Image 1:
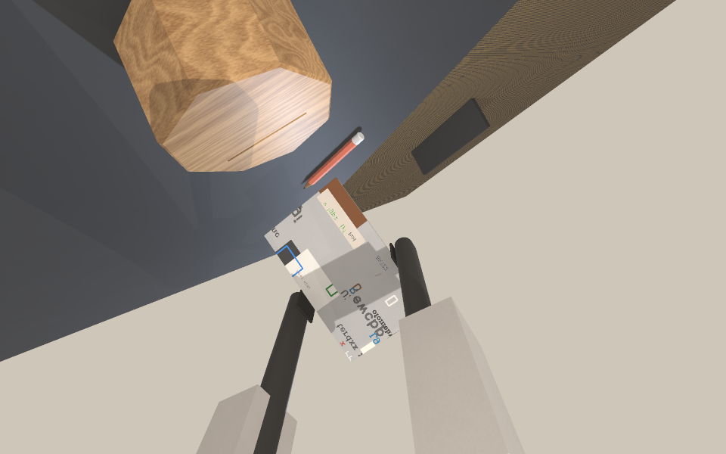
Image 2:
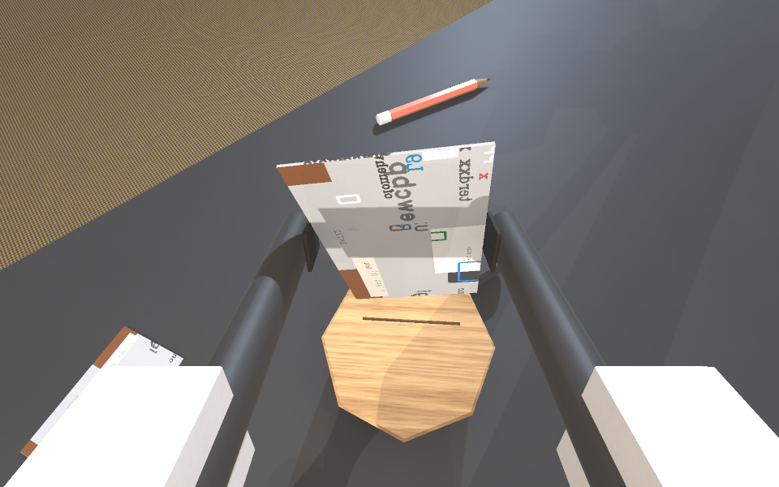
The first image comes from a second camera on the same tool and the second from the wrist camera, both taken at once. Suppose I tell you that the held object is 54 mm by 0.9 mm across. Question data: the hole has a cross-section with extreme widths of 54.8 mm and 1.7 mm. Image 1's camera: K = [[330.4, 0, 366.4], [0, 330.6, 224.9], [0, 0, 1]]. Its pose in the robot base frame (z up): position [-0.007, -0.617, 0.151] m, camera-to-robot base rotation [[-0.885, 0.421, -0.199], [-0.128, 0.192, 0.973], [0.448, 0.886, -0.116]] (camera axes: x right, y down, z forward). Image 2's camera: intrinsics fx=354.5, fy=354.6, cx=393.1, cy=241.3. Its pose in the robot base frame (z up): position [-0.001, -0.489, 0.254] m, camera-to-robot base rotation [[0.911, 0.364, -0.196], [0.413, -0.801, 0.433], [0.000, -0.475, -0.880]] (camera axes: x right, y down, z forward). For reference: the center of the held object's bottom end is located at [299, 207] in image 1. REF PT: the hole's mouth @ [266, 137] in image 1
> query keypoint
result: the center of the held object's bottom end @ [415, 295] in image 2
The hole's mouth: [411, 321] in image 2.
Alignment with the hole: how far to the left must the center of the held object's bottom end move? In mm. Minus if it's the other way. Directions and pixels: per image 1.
-0.3
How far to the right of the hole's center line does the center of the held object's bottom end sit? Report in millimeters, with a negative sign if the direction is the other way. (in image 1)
-0.3
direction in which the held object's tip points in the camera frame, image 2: [0.15, 0.52, 0.84]
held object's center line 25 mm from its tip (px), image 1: [324, 243]
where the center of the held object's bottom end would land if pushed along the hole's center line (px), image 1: [265, 136]
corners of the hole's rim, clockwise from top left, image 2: [363, 316], [459, 322], [459, 325], [363, 319]
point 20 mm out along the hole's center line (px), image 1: [280, 167]
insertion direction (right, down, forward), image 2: [0.00, 0.48, 0.88]
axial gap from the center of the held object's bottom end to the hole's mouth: 45.7 mm
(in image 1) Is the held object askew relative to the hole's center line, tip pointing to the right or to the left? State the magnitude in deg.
9 deg left
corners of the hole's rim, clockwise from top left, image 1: [227, 160], [304, 112], [305, 114], [229, 160]
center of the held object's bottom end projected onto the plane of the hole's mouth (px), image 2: [410, 323]
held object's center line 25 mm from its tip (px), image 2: [409, 269]
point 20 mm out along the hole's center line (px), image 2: [412, 310]
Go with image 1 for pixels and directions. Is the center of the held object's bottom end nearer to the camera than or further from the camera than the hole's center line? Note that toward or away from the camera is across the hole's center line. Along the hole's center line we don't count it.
nearer
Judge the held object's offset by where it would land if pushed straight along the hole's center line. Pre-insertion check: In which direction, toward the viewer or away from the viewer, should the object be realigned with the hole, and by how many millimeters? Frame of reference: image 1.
Away from the viewer, 1.2 mm
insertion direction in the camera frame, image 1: [-0.45, -0.89, 0.12]
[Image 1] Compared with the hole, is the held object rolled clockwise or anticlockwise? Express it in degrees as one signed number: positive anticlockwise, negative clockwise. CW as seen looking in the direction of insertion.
+3
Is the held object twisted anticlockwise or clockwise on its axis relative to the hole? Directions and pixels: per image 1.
anticlockwise
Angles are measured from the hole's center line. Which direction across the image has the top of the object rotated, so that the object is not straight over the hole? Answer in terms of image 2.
Left
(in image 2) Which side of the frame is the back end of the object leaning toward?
Left
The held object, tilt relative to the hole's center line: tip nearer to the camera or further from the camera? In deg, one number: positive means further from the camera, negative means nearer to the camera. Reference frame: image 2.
-2
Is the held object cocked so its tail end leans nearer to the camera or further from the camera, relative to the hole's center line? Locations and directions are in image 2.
further
